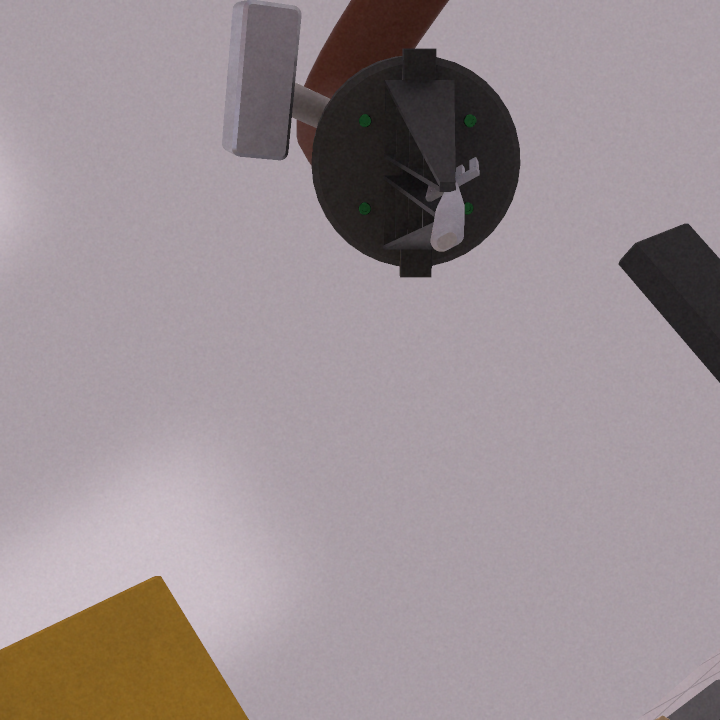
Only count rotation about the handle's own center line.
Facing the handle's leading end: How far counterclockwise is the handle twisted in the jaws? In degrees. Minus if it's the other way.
30
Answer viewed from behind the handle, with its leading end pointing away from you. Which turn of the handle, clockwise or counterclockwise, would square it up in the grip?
Counterclockwise
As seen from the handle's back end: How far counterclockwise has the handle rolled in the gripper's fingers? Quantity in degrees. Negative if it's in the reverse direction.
-30
